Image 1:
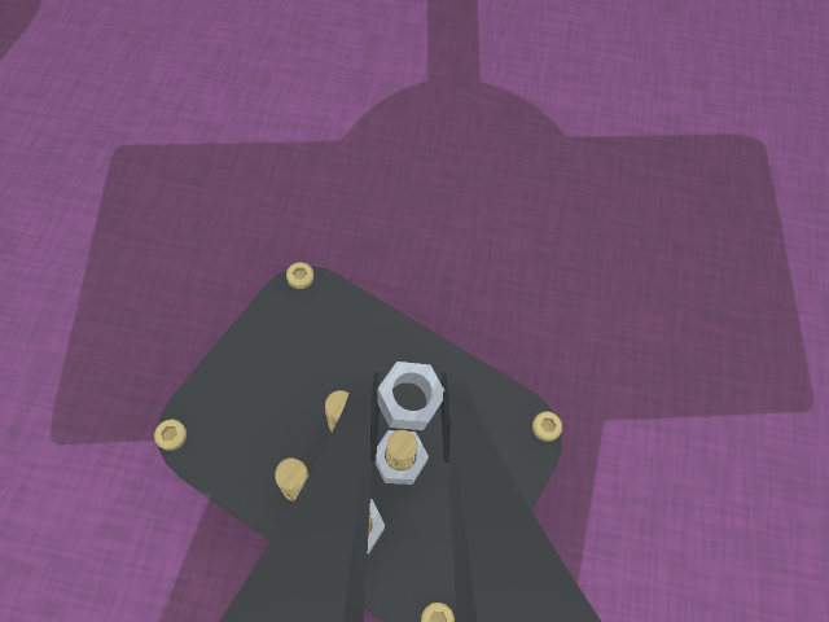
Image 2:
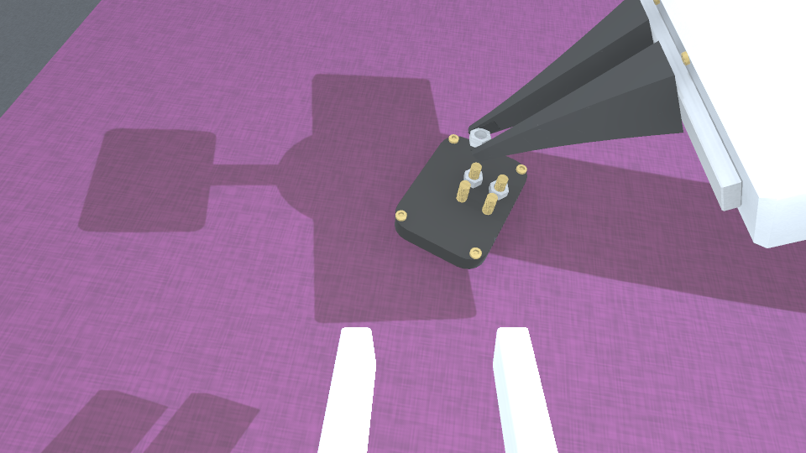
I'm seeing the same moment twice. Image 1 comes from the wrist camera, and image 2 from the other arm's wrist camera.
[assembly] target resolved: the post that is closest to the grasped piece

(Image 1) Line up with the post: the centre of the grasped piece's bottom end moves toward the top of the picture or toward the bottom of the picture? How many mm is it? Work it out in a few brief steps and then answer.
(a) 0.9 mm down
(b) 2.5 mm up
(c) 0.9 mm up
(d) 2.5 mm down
Leading end at (407, 400), post at (402, 444)
Gap along the axis ≈ 19.1 mm
Pushed straight on, it lands at (403, 431)
Its miss has a component of 13.2 px toward the top of the picture
Scale that way ≈ 5.19 px/mm
Offset = 13.2 / 5.19 = 2.5 mm
So: d

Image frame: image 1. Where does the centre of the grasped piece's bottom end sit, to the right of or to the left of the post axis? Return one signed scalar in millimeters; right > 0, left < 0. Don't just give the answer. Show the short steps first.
Leading end at (407, 400), post at (402, 444)
Gap along the axis ≈ 19.1 mm
Pushed straight on, it lands at (403, 431)
Its miss has a component of 0.7 px right
Scale that way ≈ 5.27 px/mm
Offset = 0.7 / 5.27 = 0.1 mm
So: 0.1

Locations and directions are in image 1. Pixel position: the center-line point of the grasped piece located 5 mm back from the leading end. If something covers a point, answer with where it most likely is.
(412, 391)

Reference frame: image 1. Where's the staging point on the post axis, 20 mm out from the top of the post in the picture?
(406, 414)

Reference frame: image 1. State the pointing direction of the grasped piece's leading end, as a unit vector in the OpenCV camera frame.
[-0.16, 0.42, 0.90]

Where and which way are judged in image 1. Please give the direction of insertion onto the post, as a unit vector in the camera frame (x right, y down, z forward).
[-0.05, 0.42, 0.90]

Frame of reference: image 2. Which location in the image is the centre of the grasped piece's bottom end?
(478, 142)

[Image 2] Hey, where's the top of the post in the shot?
(476, 166)

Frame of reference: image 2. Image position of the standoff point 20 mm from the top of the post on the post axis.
(484, 141)

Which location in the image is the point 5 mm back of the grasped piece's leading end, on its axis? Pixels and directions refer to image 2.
(480, 134)

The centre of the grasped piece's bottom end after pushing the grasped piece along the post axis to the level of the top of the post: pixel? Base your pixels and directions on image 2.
(472, 166)

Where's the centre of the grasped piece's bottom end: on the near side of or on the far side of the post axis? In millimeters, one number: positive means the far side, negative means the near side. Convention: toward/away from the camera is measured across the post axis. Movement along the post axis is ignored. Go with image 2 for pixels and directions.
-0.8

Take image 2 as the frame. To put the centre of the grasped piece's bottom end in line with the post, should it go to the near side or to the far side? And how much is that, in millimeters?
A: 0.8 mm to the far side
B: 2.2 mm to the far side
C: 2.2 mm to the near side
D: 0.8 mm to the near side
A
